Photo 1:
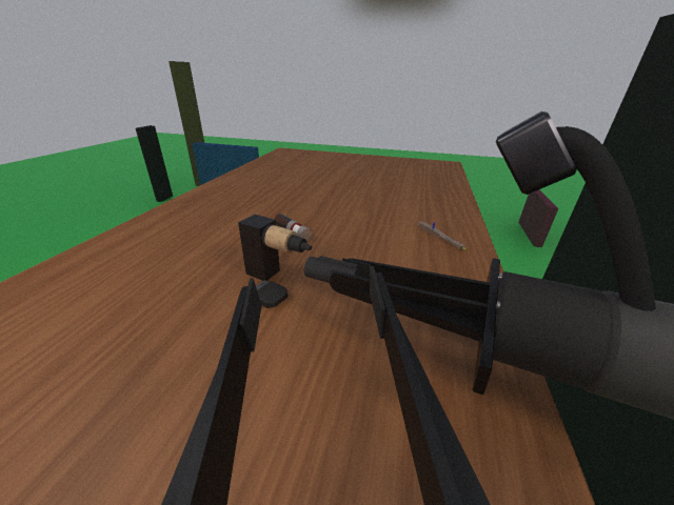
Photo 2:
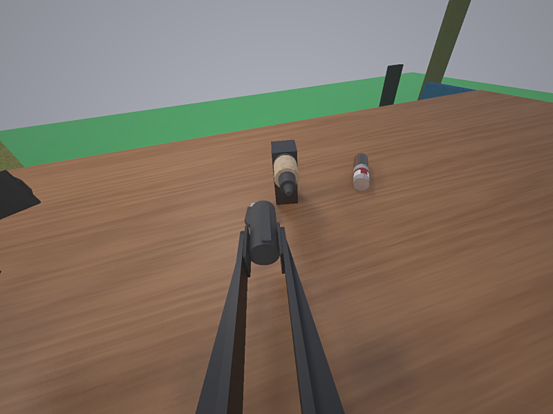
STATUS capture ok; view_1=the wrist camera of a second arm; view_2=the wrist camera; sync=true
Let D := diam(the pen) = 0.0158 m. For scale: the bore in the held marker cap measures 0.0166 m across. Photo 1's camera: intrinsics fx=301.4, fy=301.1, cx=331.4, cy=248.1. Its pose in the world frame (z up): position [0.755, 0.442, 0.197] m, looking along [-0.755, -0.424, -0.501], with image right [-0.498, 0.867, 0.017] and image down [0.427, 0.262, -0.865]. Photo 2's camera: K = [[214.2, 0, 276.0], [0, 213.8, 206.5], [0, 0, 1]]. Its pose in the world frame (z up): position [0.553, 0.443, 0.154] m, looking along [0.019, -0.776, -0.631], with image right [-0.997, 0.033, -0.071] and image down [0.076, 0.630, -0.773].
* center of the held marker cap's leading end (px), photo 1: (309, 266)
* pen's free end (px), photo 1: (310, 248)
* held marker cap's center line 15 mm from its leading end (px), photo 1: (324, 270)
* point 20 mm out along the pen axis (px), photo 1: (328, 253)
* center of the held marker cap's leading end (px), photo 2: (263, 210)
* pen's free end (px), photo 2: (289, 193)
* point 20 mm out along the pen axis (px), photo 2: (291, 209)
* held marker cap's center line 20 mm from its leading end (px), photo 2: (263, 227)
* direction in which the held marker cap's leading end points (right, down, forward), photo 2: [-0.07, -0.58, 0.81]
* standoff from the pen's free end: 13 mm
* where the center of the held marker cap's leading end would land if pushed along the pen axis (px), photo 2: (263, 200)
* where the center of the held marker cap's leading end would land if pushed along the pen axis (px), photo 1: (297, 262)

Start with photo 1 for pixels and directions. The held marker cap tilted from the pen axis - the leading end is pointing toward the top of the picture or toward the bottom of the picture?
down

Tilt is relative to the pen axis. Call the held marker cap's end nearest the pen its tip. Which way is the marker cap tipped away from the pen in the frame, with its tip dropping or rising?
dropping

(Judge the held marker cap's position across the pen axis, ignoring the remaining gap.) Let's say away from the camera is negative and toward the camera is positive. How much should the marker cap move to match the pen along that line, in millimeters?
-14 mm

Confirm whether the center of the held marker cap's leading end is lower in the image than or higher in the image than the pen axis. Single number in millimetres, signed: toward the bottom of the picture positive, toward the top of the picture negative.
17

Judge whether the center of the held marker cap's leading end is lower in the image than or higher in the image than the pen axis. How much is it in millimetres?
17 mm lower

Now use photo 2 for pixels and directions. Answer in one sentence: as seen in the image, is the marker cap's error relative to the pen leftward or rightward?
Its error is leftward.

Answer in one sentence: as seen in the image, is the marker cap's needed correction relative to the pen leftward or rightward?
Its needed correction is rightward.
